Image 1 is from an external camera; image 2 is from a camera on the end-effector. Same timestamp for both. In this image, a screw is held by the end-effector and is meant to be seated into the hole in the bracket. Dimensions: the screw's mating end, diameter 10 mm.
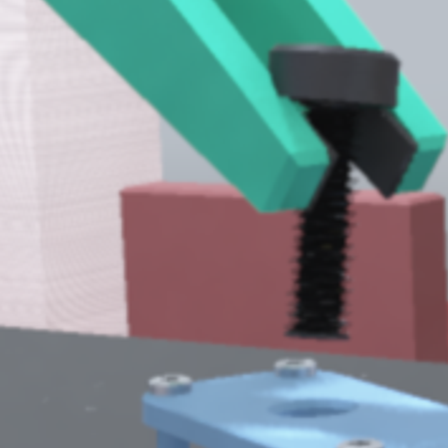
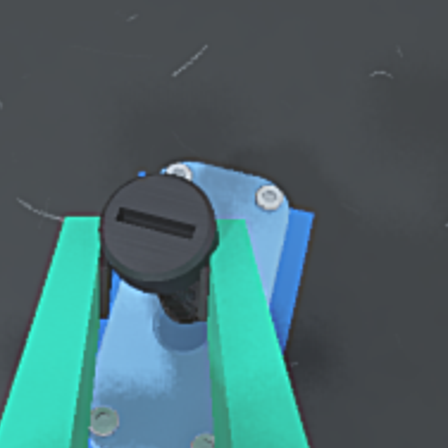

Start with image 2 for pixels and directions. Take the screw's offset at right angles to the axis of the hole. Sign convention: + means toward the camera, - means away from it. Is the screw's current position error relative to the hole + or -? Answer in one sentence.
The error is -.

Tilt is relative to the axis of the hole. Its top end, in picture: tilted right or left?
left

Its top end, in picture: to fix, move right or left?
right

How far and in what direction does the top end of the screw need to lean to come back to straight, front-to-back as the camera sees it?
2° away from the camera

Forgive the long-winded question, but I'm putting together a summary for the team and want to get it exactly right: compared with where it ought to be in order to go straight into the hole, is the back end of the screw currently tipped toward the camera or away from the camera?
Toward
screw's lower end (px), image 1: (316, 338)
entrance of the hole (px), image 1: (313, 407)
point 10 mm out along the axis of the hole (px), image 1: (310, 340)
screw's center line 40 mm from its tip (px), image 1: (334, 60)
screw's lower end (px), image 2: (186, 302)
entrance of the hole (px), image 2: (184, 324)
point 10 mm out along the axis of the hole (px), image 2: (186, 310)
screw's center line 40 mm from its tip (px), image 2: (156, 226)
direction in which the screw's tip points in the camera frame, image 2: [0.15, 0.56, 0.81]
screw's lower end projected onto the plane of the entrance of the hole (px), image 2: (184, 318)
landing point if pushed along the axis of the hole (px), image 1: (320, 409)

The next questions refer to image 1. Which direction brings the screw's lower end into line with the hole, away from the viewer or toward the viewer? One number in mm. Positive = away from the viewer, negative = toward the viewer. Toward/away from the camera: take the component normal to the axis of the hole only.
1.2

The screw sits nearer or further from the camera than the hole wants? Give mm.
Nearer, 1.2 mm.
